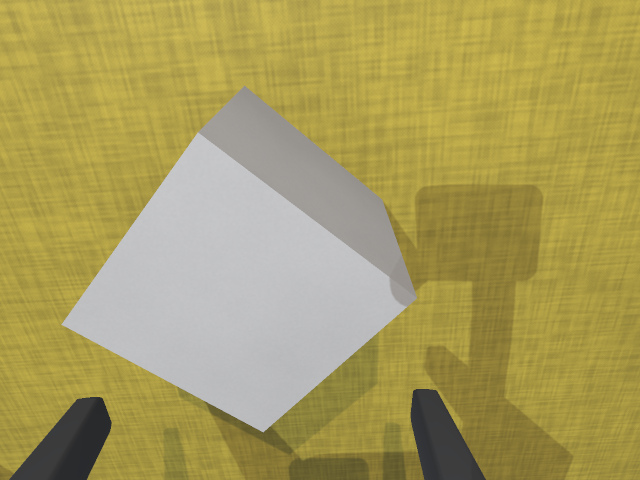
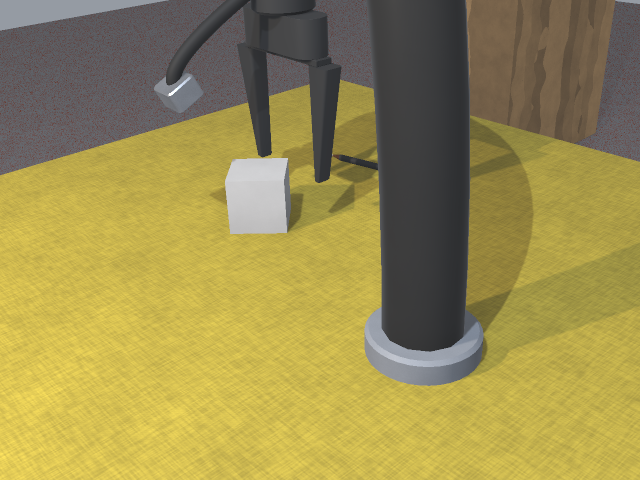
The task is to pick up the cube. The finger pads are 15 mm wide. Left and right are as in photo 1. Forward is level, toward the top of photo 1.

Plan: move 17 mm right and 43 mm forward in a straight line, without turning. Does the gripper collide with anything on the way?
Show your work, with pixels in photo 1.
Path of the gripper's tip: (259, 407) to (317, 286)
Height above the table: 47 mm to 47 mm
After 32 mm, a finger hits the cube at (97, 341).
Answer: Yes.
